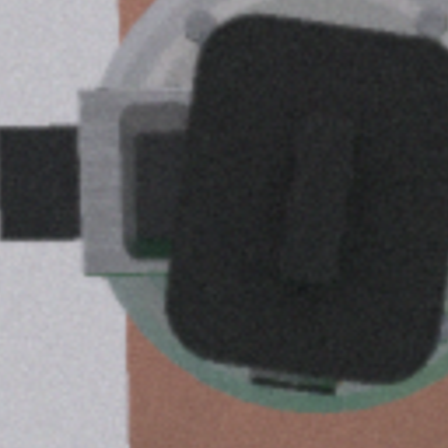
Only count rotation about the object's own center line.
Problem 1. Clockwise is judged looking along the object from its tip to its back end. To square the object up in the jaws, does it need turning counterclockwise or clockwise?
Counterclockwise
